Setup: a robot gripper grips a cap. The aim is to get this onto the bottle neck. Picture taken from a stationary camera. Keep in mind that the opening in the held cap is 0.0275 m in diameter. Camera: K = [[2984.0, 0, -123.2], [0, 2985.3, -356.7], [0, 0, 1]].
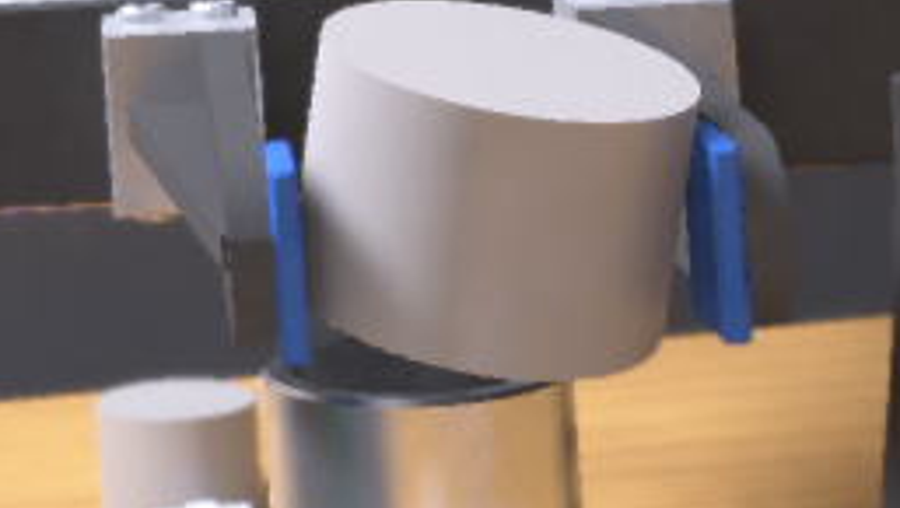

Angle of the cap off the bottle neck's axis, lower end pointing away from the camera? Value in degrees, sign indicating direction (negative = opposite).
+9
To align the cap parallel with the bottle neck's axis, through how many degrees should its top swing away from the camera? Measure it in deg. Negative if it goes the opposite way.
+9
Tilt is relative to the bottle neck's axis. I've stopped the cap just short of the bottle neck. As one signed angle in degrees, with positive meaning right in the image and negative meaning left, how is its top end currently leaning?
12°
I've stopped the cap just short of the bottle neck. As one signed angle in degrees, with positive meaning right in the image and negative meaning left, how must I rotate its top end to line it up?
-12°
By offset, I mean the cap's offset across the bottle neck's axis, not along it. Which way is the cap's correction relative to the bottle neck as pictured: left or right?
Left
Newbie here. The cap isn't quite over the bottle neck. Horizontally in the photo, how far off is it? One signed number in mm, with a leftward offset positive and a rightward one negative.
-5.2 mm
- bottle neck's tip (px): [415, 363]
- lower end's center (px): [472, 304]
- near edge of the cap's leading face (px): [473, 375]
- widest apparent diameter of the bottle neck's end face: 297 px
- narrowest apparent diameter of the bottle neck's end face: 68 px
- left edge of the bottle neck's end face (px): [267, 368]
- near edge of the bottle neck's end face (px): [416, 399]
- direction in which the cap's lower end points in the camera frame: [-0.10, 0.98, 0.17]
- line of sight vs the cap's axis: 69°
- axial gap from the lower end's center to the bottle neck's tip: 4.8 mm
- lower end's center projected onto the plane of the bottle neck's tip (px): [476, 360]
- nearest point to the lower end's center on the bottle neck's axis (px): [411, 307]
